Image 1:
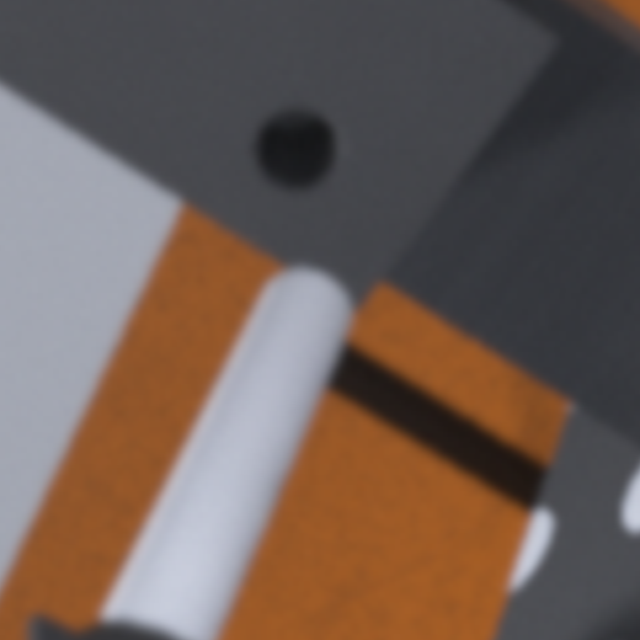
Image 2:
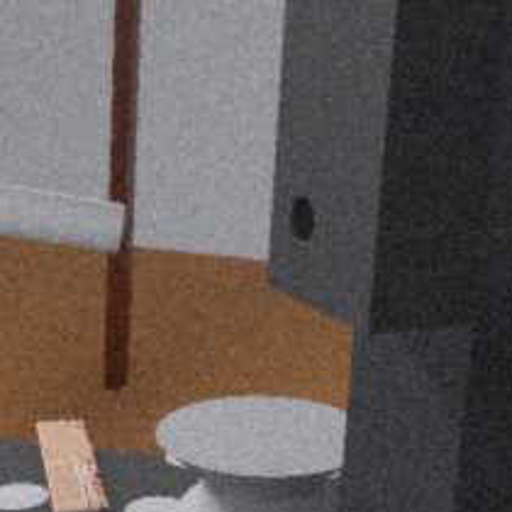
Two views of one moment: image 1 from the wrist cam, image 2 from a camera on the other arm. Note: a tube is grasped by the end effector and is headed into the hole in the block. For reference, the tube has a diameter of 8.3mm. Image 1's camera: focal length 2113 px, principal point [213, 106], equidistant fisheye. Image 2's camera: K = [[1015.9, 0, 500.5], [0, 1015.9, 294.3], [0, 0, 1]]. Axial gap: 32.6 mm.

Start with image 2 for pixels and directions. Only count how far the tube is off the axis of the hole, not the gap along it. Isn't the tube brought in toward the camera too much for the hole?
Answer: No
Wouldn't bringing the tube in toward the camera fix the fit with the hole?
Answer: Yes
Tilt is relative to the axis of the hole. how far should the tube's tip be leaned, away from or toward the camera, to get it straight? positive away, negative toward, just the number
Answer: +16.4°
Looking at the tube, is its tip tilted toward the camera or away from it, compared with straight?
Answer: toward
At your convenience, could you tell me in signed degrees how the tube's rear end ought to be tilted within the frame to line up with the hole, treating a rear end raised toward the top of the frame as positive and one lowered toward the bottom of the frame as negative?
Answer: -11.1°
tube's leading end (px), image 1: [306, 309]
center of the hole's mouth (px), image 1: [299, 149]
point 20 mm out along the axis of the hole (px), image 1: [309, 213]
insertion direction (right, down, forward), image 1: [-0.01, -0.28, 0.96]
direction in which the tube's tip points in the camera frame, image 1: [0.27, -0.44, 0.86]
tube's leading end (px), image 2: [120, 228]
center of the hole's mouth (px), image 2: [301, 219]
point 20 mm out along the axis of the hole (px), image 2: [201, 221]
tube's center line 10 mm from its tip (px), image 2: [57, 218]
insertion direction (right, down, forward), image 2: [0.75, -0.06, 0.66]
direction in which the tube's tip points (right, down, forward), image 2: [0.89, 0.15, 0.43]
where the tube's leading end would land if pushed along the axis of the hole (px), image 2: [288, 225]
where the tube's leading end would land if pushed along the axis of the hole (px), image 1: [290, 193]
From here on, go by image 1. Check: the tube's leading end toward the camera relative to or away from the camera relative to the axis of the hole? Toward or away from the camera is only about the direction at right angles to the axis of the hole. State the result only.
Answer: away
